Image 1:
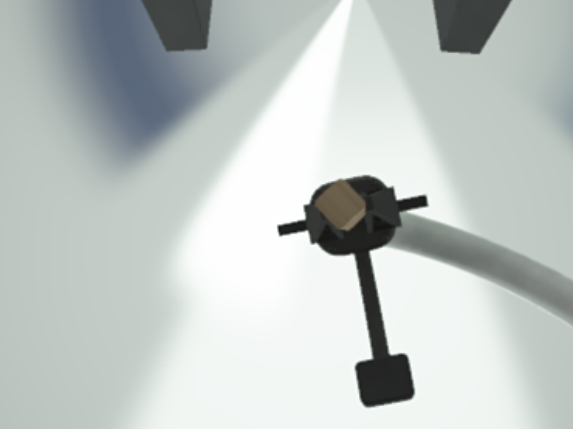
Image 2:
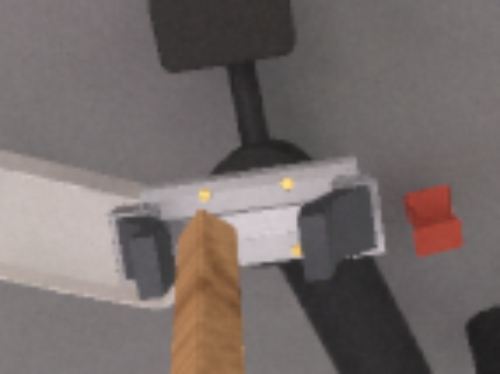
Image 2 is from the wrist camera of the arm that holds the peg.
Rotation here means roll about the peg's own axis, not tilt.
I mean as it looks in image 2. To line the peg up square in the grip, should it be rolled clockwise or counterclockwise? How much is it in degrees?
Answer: 32 deg counterclockwise
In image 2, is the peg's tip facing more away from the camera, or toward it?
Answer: Away
